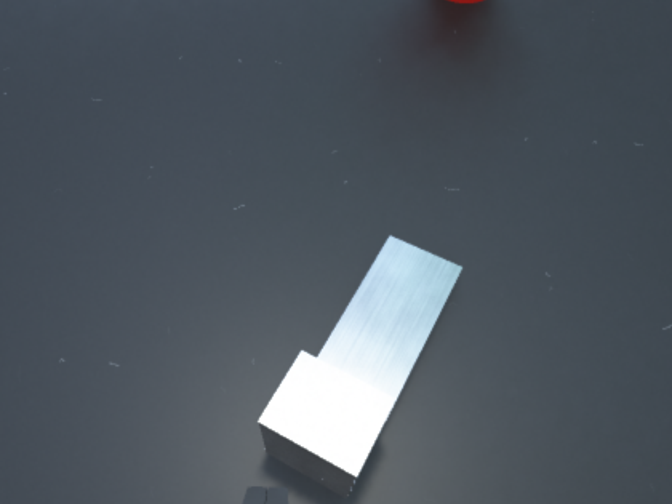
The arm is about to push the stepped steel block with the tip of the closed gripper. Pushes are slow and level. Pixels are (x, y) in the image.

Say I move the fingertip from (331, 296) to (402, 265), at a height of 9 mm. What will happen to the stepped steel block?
It slides, and turns clockwise by about 15° (seen from above).
